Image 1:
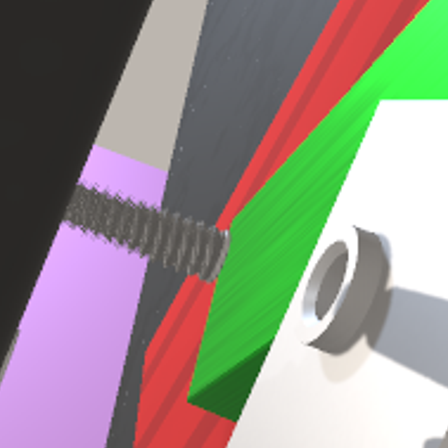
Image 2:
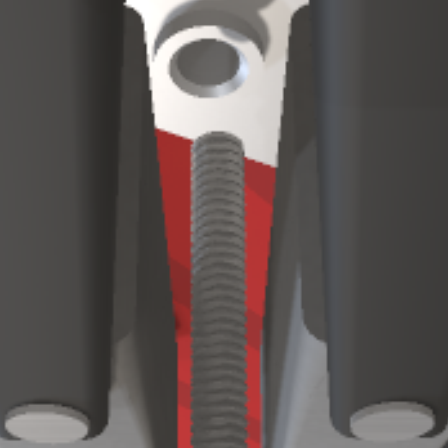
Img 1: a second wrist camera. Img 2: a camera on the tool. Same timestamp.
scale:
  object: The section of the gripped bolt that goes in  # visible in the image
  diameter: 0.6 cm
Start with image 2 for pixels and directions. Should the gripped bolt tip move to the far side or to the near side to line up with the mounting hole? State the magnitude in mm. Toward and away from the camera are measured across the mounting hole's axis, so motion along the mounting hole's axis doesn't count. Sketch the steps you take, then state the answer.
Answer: Image 2: tip at (217, 146), mounting hole at (208, 69)
Image 1: tip at (220, 257), mounting hole at (324, 283)
Let g be the gap along the axis, d the offset away from image 2's camera, and s the offset to the right in image 2
s ≈ 1.0 mm
In image 2 it looks 7.9 mm out along the axis: 0.73 g + 0.69 d = 7.9
In image 1 it looks 9.5 mm out along the axis: 0.95 g + 0.3 d - 0.12 s = 9.5
Solving: g = 9.8 mm, d = 1.1 mm
So: Near side, 1.1 mm
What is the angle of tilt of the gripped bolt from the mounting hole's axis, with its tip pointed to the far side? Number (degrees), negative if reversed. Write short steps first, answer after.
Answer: If it were straight, the gripped bolt would be seen about 51° from end-on
It's seen about 54° from end-on
Its back end leans 54 - 51 = 3° to the far side, so its tip points to the near side
So: -3
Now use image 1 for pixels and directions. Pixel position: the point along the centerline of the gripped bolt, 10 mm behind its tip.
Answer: (125, 222)
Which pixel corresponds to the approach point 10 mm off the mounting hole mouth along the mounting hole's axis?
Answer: (225, 245)
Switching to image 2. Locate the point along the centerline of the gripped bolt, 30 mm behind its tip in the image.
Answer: (219, 398)
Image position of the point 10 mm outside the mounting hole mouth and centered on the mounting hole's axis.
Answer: (208, 141)
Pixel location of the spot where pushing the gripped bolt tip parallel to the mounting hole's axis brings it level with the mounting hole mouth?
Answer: (217, 76)
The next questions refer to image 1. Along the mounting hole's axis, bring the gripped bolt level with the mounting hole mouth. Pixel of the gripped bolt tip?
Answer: (316, 294)
